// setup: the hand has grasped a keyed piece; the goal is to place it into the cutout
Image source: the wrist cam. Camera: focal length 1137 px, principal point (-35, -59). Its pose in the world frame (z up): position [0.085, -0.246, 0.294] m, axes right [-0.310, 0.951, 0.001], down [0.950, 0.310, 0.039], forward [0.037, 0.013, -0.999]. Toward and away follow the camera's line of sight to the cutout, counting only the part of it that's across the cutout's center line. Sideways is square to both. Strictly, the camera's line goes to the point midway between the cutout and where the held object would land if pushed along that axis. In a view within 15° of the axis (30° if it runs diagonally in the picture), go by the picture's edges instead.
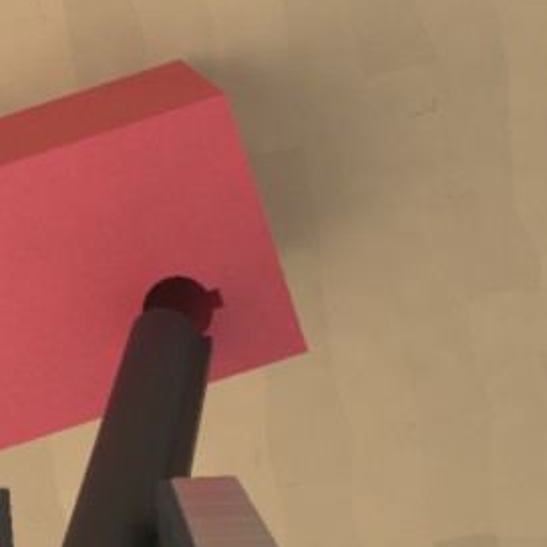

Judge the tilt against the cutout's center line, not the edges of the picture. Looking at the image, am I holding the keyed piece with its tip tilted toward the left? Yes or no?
No
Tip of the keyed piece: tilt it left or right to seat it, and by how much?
Left by 20°
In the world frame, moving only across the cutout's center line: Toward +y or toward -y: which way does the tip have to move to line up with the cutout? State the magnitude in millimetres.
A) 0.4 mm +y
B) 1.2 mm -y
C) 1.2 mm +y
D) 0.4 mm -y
C
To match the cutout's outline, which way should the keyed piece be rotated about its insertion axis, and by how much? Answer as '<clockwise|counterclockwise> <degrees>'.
counterclockwise 16
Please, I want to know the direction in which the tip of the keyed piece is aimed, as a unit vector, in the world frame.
[-0.24, 0.24, -0.94]
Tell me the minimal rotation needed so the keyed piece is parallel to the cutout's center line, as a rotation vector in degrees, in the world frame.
[-14, -14, 0]
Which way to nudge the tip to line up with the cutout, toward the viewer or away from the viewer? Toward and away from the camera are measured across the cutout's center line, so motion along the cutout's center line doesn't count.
Toward
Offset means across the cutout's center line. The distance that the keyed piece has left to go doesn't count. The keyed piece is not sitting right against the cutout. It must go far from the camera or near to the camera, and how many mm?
Near to the camera, by 1.2 mm.
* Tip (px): (165, 338)
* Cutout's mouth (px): (177, 310)
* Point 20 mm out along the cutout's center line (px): (213, 380)
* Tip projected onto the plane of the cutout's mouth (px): (161, 329)
